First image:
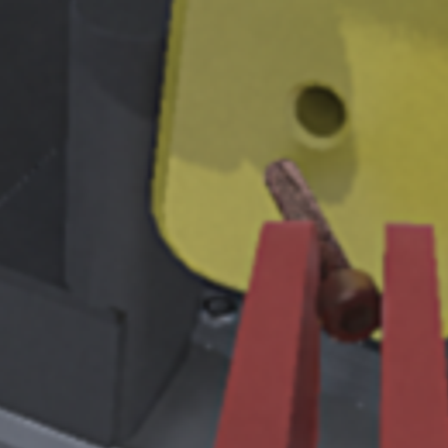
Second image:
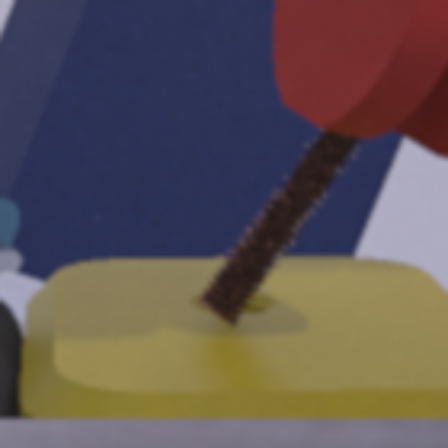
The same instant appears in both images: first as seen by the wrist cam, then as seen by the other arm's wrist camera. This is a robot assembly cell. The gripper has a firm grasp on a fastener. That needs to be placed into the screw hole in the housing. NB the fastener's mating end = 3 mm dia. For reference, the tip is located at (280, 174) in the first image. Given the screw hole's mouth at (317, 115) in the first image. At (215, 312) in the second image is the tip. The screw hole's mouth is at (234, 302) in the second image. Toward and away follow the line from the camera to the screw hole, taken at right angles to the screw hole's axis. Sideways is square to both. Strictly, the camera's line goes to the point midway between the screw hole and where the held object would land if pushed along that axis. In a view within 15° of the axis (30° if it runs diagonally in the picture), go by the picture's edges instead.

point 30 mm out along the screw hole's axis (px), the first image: (146, 309)
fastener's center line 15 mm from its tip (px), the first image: (336, 280)
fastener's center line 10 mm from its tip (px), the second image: (311, 177)
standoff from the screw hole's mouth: 0.9 mm
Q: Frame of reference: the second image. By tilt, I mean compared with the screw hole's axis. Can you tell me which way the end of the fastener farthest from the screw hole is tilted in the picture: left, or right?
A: Right
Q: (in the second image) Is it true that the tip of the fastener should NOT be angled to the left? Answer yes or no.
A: yes
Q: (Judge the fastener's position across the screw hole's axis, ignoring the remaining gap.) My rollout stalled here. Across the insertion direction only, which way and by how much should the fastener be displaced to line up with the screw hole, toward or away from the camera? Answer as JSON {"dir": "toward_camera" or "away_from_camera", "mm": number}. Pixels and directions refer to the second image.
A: {"dir": "away_from_camera", "mm": 5.6}
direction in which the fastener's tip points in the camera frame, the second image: [-0.57, 0.82, 0.04]
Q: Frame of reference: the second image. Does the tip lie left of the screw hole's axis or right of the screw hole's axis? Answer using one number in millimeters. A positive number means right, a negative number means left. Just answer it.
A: -1.1
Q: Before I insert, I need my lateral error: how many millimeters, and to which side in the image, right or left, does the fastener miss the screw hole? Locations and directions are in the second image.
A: 1.1 mm, left
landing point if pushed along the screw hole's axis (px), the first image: (284, 169)
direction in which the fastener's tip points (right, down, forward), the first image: [-0.33, -0.63, 0.71]
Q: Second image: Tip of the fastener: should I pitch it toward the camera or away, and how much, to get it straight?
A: Away, 6°
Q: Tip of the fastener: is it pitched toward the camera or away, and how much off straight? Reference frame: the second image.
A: Toward, 6°
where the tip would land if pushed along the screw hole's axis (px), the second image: (215, 326)
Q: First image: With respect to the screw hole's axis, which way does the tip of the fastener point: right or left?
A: left
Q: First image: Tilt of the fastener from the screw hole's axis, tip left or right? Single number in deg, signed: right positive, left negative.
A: -31
